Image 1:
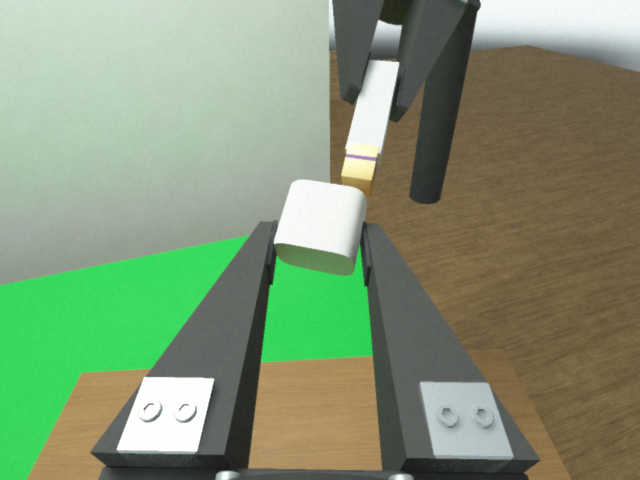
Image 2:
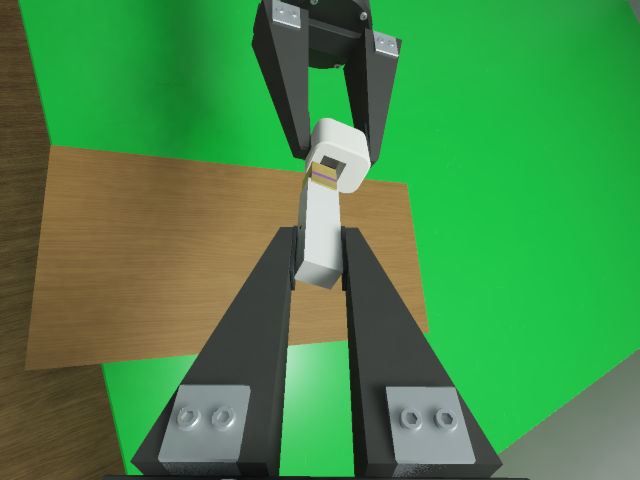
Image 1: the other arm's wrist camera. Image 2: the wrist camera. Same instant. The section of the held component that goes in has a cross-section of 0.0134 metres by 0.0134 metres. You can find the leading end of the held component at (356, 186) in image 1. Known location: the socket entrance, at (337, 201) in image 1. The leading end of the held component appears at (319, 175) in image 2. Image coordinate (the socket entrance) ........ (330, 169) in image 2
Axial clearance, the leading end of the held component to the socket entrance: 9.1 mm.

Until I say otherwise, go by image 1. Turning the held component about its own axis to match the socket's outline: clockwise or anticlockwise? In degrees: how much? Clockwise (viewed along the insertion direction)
1° anticlockwise

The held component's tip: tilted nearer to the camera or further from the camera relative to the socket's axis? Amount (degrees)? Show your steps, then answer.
Tip at (356, 186)
50 mm back along its center line: (375, 102)
If it were straight, that would be at (375, 102)
The difference has a component of 0.6 px nearer to the camera
At about 1.49 px/mm, that's 0.6 / 1.49 = 0.4 mm
Its tail end leans asin(0.4 / 50) = 0° that way
Answer: 0°

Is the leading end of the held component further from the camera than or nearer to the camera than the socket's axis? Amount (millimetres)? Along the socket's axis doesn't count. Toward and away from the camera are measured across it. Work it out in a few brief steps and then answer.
Image 1: tip at (356, 186), socket at (337, 201)
Image 2: tip at (319, 175), socket at (330, 169)
Let g be the gap along the axis, d the offset away from image 1's camera, and s the offset to the right in image 1
s ≈ 6.5 mm
In image 1 it looks 8.4 mm out along the axis: 0.88 g - 0.47 d + 0.01 s = 8.4
In image 2 it looks 2.7 mm out along the axis: 0.52 g + 0.81 d - 0.26 s = 2.7
Solving: g = 9.2 mm, d = -0.5 mm
Answer: 0.5 mm nearer

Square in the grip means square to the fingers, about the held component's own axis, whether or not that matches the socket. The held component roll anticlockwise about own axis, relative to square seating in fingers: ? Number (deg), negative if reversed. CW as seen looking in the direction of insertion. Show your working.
Across its tip, its midline runs from (342, 184) to (370, 188)
Square in the fingers, that would run from (343, 181) to (369, 191)
So it's rolled about 23° clockwise
Answer: -23
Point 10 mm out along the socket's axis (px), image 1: (342, 182)
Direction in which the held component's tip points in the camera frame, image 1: [-0.23, 0.90, -0.36]
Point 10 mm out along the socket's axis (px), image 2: (330, 179)
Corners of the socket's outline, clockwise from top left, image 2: (323, 155), (346, 163), (336, 183), (314, 175)
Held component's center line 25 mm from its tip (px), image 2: (318, 203)
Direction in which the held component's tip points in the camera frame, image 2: [0.00, -0.67, 0.74]
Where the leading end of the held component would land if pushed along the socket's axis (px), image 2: (319, 166)
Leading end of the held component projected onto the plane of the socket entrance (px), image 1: (352, 204)
